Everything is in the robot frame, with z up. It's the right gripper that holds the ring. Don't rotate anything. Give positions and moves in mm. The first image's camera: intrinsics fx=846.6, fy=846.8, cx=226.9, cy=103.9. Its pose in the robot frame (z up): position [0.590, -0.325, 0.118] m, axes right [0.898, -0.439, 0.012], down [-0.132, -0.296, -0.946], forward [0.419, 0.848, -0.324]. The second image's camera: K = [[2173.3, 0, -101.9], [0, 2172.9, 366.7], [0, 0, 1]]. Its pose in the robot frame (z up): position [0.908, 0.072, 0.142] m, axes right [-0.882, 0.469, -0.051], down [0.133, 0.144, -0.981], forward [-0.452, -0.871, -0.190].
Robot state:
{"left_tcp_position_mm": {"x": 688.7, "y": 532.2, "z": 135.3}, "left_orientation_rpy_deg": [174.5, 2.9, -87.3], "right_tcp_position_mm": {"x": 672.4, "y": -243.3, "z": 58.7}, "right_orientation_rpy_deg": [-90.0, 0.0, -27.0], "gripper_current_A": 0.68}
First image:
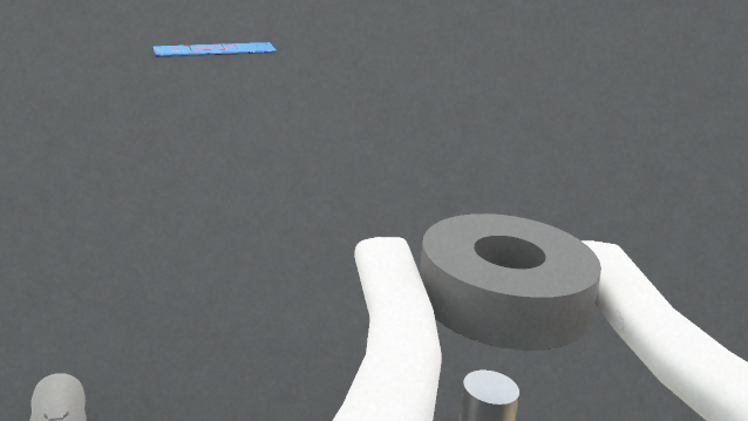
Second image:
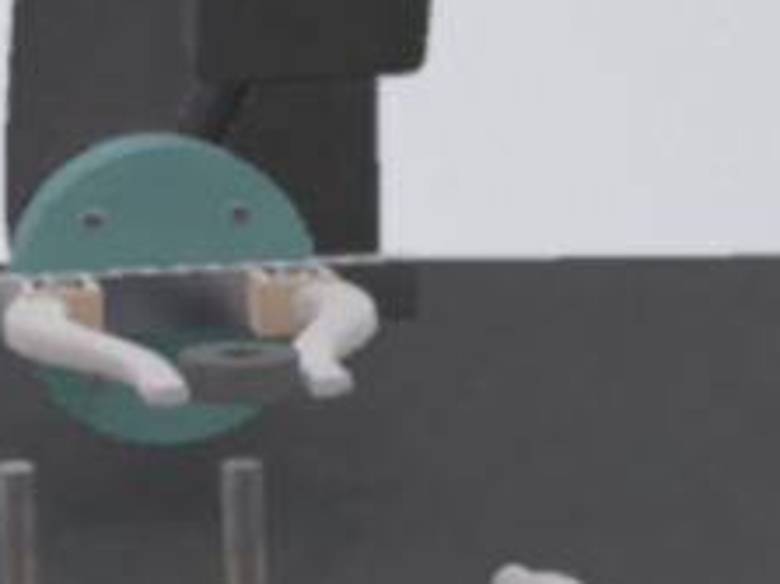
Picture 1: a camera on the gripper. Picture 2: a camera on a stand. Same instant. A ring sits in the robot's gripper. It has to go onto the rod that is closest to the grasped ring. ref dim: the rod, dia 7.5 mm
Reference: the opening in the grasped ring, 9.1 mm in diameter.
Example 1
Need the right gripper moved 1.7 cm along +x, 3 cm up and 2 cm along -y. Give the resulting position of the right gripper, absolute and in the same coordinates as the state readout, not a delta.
{"x": 689.4, "y": -263.3, "z": 88.7}
